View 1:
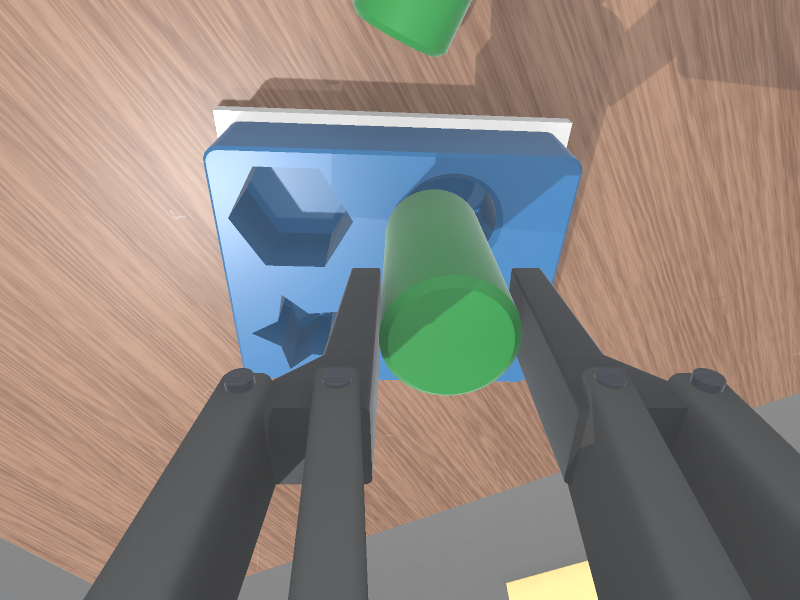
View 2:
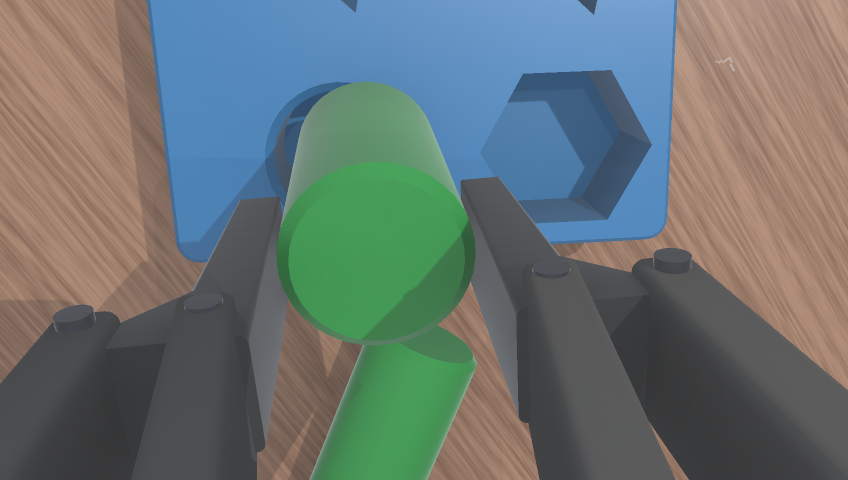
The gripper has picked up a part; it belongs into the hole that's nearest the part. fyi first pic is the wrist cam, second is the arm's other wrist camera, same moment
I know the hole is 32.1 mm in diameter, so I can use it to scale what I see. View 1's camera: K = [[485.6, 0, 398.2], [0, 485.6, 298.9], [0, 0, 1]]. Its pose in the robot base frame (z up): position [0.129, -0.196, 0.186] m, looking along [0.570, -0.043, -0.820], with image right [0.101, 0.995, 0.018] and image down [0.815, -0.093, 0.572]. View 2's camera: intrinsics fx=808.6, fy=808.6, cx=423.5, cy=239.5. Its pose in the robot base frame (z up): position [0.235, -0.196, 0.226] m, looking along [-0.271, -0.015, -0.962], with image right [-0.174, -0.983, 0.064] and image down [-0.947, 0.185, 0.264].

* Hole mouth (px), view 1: (450, 224)
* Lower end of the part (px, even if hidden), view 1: (432, 233)
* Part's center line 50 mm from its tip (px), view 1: (444, 303)
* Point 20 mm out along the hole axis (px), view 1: (457, 253)
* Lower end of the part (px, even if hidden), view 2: (366, 147)
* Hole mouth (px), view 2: (341, 159)
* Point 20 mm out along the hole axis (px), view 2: (338, 174)
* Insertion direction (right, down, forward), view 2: [-0.06, -0.26, 0.96]
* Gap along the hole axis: 0.0018 m
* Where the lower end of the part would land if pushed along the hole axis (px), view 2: (366, 146)
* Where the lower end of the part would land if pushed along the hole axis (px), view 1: (431, 231)

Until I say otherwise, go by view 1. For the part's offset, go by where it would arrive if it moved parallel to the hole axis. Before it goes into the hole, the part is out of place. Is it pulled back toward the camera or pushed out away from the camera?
Pushed out

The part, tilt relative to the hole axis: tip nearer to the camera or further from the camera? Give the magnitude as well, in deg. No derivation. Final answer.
Further, 7 degrees

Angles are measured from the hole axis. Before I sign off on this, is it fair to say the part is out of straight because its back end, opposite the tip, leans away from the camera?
No
